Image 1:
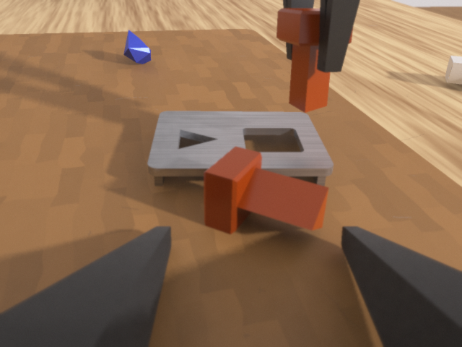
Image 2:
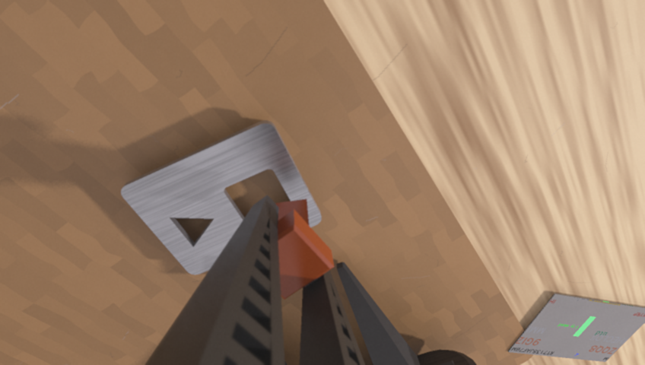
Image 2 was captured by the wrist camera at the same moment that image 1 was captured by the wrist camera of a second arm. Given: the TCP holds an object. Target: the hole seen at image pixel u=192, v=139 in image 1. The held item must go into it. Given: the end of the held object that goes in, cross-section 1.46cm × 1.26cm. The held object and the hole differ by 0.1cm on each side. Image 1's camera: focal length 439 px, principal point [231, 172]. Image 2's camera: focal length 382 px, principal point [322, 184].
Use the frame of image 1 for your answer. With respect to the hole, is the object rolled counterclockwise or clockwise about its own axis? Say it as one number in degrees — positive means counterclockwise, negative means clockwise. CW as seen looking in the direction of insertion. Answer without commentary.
13
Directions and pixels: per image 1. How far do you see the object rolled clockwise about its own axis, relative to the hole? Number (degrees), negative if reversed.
-13
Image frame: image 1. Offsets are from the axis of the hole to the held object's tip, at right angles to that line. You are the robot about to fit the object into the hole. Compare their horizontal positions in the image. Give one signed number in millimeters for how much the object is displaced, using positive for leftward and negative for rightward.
-43 mm
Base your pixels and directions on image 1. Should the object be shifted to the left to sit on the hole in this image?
Yes
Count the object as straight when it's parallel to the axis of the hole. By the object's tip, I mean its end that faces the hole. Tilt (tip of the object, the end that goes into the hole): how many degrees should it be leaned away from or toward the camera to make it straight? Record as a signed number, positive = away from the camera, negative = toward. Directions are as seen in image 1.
7°
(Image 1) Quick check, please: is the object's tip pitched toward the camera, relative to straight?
Yes
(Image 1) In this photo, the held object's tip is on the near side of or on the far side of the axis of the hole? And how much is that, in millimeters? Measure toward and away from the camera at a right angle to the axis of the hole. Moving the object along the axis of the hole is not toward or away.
Far side, 2 mm
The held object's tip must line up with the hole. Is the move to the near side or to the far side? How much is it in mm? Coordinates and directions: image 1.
Near side, 2 mm
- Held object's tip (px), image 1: [306, 107]
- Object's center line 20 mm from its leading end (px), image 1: [311, 52]
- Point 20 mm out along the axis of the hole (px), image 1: [191, 89]
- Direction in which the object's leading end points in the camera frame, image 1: [-0.01, 0.92, 0.39]
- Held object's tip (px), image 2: [289, 211]
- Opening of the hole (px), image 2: [192, 228]
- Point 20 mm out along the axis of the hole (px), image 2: [183, 260]
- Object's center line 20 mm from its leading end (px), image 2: [289, 239]
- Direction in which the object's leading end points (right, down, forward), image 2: [-0.07, -0.41, 0.91]
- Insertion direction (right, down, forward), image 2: [-0.13, -0.51, 0.85]
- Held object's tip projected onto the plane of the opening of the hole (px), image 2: [287, 191]
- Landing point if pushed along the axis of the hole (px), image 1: [302, 141]
